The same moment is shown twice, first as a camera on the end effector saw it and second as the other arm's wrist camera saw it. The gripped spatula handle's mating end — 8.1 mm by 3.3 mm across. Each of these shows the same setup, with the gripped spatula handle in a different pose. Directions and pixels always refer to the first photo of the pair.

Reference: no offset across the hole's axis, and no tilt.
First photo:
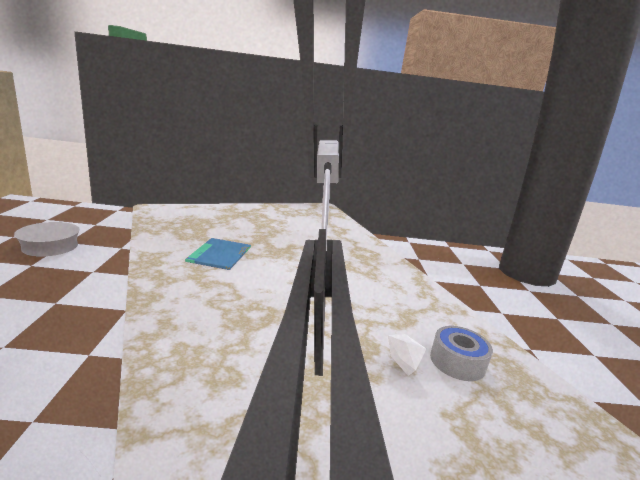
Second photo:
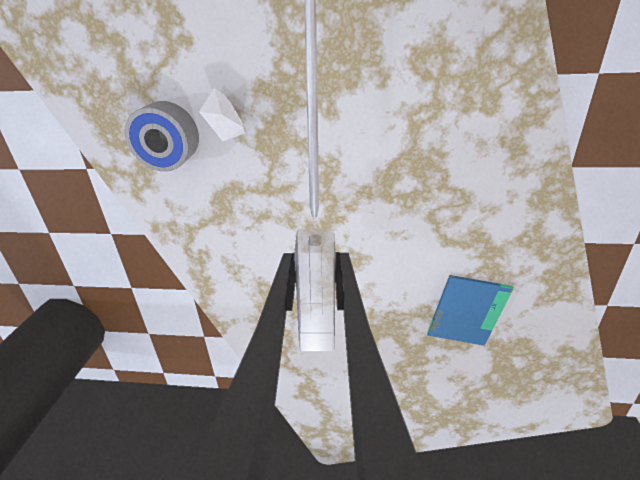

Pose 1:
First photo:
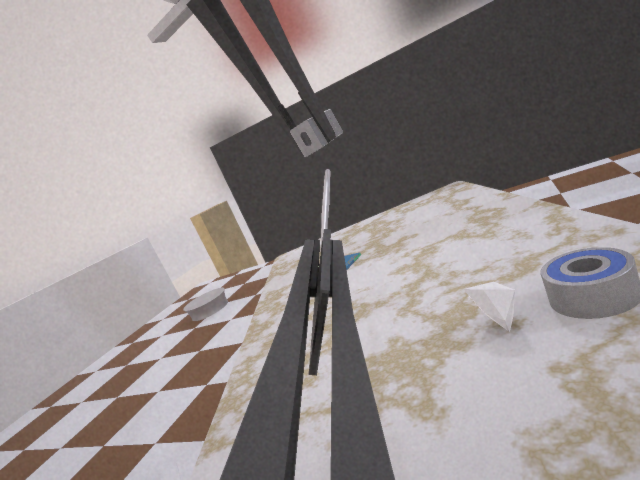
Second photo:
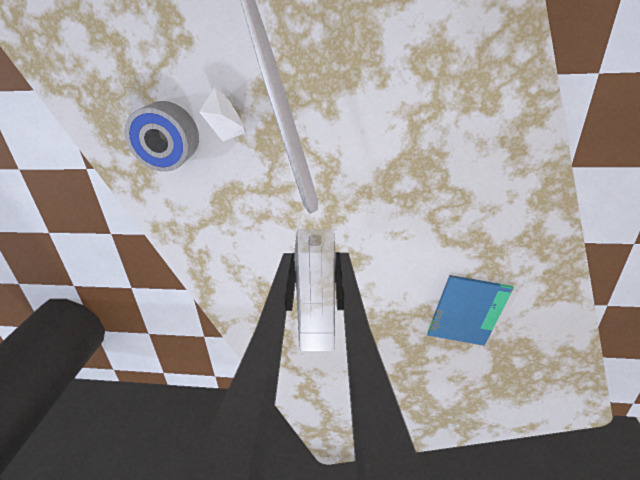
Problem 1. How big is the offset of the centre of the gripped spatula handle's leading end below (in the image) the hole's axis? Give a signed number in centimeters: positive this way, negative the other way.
2.08

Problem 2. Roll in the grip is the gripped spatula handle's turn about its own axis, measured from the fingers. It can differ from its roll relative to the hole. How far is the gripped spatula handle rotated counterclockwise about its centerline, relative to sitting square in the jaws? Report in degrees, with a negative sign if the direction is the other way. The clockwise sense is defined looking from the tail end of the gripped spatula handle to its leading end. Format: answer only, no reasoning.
-7

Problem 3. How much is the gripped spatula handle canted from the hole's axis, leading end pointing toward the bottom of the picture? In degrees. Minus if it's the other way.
2

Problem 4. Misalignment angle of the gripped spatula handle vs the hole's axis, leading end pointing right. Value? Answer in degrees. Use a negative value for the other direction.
-18

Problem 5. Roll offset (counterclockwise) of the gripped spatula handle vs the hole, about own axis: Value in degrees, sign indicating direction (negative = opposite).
-39
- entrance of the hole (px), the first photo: (305,139)
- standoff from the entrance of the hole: 0.05 cm
